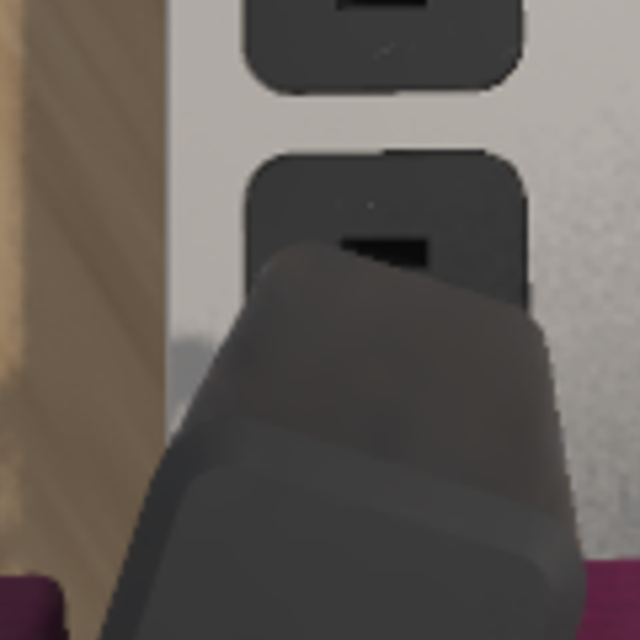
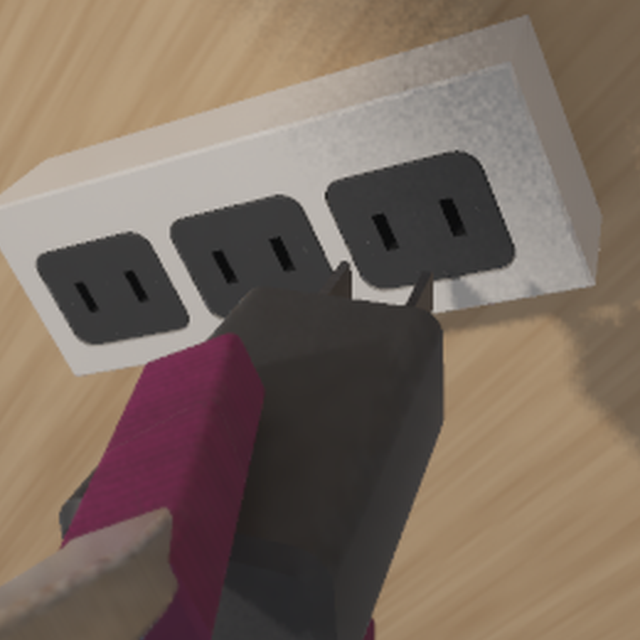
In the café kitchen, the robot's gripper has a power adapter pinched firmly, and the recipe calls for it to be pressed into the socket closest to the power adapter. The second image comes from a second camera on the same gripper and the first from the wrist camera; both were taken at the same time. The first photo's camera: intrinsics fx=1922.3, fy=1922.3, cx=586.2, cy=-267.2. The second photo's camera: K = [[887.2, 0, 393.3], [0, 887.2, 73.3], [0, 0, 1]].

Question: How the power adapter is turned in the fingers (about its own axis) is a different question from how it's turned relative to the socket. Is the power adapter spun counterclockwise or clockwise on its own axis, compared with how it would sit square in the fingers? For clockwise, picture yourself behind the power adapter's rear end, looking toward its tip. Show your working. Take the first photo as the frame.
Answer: Across its tip, its midline runs from (323,388) to (407,414)
Square in the fingers, that would run from (321,403) to (410,399)
So it's rolled about 19° clockwise
So: clockwise
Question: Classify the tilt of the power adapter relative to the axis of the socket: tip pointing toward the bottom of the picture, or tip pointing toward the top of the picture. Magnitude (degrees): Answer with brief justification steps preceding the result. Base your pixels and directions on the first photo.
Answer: Tip at (365,401)
30 mm back along its center line: (336,547)
If it were straight, that would be at (278,544)
The difference has a component of 3.5 px toward the bottom of the picture
At about 18.52 px/mm, that's 3.5 / 18.52 = 0.2 mm
Its rear end leans asin(0.2 / 30) = 0° that way
So: 0 degrees
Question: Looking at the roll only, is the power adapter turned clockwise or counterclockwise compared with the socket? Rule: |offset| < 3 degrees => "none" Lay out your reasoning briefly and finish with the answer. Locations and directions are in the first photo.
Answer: Across its tip, its midline runs from (323,388) to (407,414)
Matched to the socket, that would run from (321,403) to (410,399)
So it's rolled about 19° clockwise
So: clockwise
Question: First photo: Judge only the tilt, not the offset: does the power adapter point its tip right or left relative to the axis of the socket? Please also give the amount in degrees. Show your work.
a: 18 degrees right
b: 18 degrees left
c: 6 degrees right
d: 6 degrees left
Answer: Tip at (365,401)
30 mm back along its center line: (336,547)
If it were straight, that would be at (278,544)
The difference has a component of 58.0 px right
At about 17.82 px/mm, that's 58.0 / 17.82 = 3.3 mm
Its rear end leans asin(3.3 / 30) = 6° that way, so its tip points left
So: d
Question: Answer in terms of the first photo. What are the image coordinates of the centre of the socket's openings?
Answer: (385,333)
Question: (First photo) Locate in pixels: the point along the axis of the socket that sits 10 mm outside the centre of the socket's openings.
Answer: (365,363)
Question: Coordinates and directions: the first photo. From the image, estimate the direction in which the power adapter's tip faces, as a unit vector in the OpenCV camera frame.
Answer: [-0.06, 0.07, 1.00]
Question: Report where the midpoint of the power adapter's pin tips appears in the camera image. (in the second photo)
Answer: (387,284)
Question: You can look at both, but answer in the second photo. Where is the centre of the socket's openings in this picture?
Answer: (418,224)
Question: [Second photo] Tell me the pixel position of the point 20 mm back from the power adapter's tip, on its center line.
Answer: (342,360)
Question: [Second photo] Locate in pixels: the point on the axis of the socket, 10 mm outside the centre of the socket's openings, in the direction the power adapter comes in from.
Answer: (404,258)
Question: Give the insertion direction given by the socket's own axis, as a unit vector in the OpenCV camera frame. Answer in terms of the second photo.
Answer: [0.26, -0.38, 0.89]
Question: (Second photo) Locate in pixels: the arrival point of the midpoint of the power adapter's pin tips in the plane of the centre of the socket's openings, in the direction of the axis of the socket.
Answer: (417,217)
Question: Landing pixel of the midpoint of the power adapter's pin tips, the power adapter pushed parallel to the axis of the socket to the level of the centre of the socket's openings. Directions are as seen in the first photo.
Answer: (403,338)
